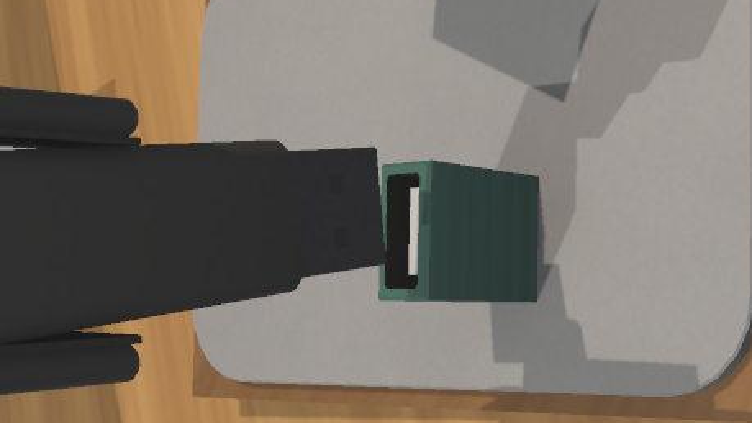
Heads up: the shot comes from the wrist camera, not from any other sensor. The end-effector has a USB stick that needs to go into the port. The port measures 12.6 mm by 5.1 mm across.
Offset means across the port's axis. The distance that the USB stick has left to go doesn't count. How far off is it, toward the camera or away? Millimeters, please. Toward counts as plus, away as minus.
+2.9 mm

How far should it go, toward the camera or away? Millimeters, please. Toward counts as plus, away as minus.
-2.9 mm

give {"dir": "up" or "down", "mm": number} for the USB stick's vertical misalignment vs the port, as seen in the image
{"dir": "up", "mm": 2.3}

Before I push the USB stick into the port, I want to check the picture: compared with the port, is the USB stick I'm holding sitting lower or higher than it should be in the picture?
higher

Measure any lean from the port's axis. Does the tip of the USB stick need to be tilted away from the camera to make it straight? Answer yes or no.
no

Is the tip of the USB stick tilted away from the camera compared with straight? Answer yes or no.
yes

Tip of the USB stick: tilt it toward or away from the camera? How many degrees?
Toward, 5°

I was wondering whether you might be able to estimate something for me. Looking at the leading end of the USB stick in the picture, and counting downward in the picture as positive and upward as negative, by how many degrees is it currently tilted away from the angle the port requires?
-9°

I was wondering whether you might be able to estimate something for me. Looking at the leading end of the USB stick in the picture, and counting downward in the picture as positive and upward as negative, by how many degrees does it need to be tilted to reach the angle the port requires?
+9°
